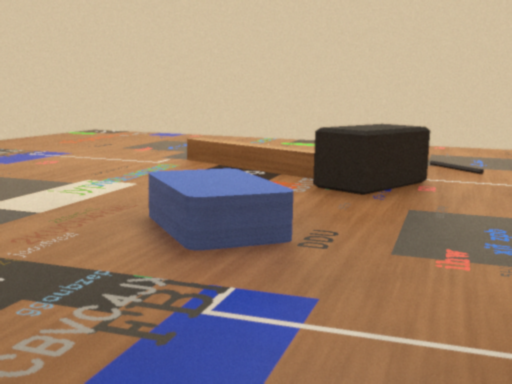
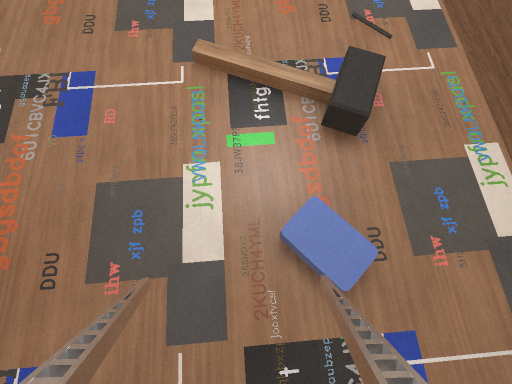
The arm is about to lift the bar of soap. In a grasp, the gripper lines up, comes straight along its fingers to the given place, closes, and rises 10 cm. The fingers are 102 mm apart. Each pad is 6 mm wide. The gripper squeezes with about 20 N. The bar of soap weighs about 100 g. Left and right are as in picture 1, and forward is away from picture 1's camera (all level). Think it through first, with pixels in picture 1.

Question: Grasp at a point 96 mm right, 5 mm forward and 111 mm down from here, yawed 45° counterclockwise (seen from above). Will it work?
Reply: Open fingertips: (119, 195) and (296, 186)
Their height above the table: 20 mm
Way in: clear.
The fingers overlap it by 9 mm from their tips.
Width at the pads: 56 mm
Once gripped, the pads press on it head-on.
Weight: about 100 g
Center of mass: (215, 203)
The pads can hold that.
Answer: Yes
